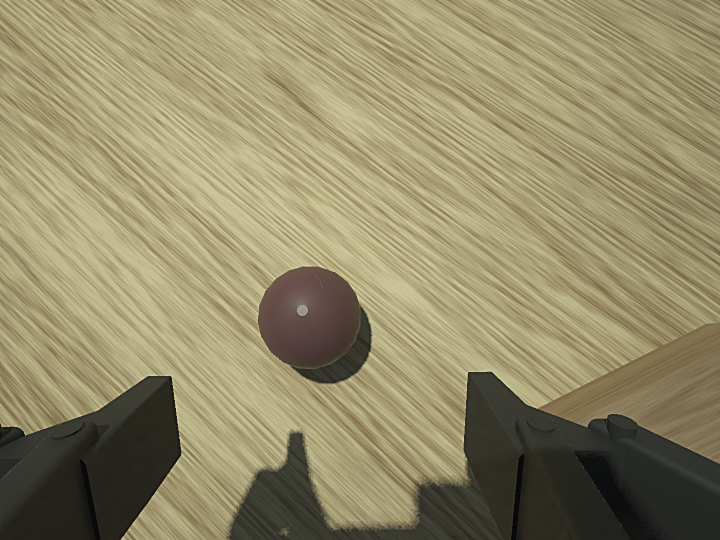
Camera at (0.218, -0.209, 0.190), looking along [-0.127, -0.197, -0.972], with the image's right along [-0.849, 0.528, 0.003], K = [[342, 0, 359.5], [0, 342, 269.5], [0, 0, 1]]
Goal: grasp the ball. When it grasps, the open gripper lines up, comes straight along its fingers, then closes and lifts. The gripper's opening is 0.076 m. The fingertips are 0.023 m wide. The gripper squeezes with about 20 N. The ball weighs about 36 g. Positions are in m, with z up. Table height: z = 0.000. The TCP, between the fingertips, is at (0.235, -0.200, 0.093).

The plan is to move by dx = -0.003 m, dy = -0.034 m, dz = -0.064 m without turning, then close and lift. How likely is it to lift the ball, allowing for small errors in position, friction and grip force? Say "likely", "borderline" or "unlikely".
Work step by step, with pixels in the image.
Open fingertips: (223, 321) and (386, 319)
Their height above the table: 0.029 m
Way in: clear.
The fingers overlap it by 0.019 m from their tips.
Width at the pads: 0.046 m
Once gripped, the pads press on it about 10° from head-on.
Weight: about 36 g
Center of mass: (310, 316)
The pads can hold that.
Answer: likely
